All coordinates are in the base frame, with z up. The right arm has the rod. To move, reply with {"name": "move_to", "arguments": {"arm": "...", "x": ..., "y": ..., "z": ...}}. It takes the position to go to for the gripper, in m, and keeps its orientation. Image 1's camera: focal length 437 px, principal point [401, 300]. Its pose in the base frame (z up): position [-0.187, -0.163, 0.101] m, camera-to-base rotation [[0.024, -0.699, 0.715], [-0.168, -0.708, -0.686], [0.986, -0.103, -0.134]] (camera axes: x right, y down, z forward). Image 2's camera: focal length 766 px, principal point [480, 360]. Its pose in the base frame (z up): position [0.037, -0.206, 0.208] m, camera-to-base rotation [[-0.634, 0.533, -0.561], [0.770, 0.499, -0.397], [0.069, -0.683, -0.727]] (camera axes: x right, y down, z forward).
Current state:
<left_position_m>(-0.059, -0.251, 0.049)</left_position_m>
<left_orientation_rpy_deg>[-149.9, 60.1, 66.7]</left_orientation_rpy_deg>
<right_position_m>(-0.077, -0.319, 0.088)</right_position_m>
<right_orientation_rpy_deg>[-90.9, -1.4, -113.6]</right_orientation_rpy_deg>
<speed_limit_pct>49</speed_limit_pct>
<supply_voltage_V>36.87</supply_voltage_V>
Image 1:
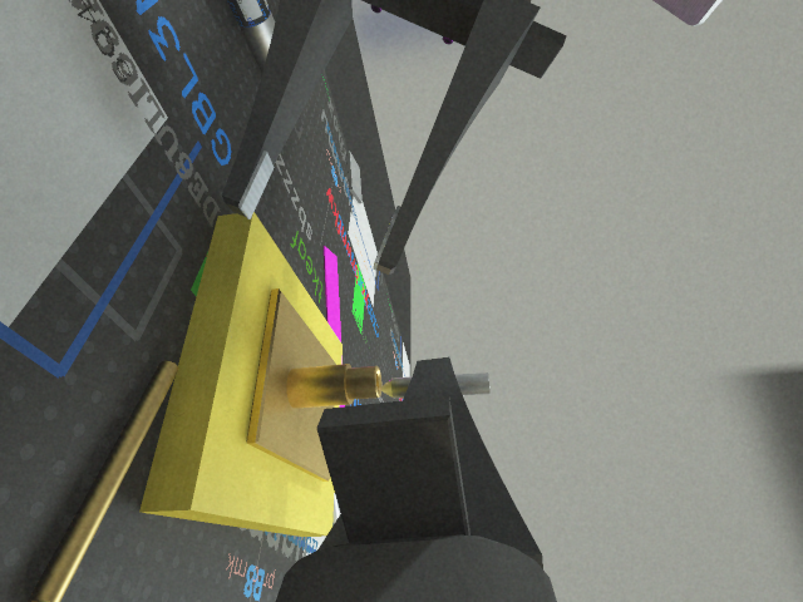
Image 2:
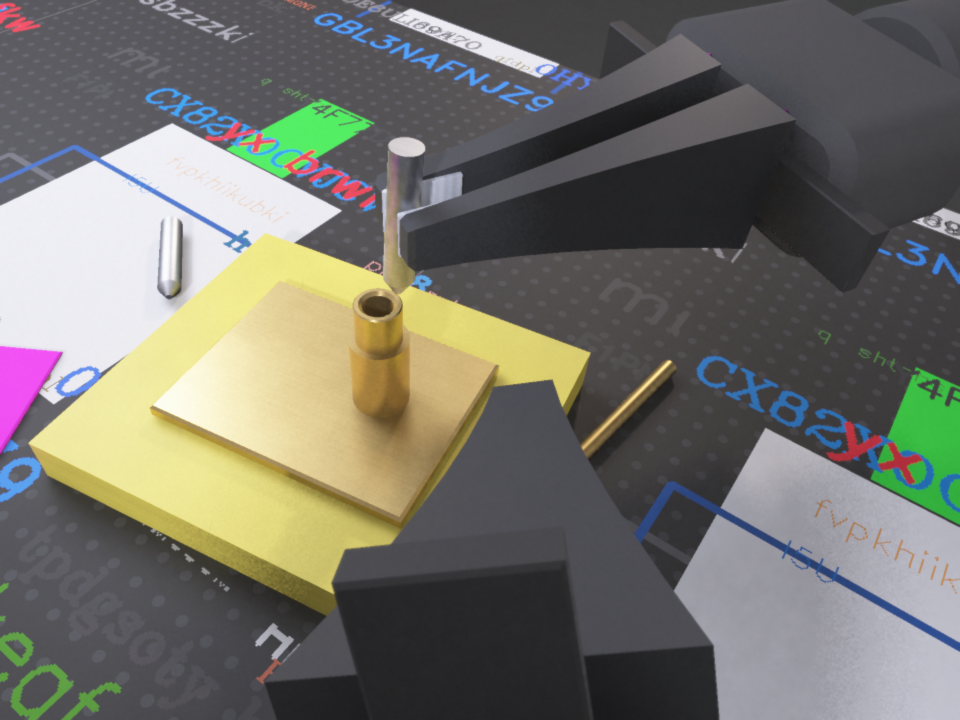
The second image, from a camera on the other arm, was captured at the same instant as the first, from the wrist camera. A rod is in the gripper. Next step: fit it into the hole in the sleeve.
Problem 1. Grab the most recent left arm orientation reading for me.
[-149.9, 60.1, 66.7]
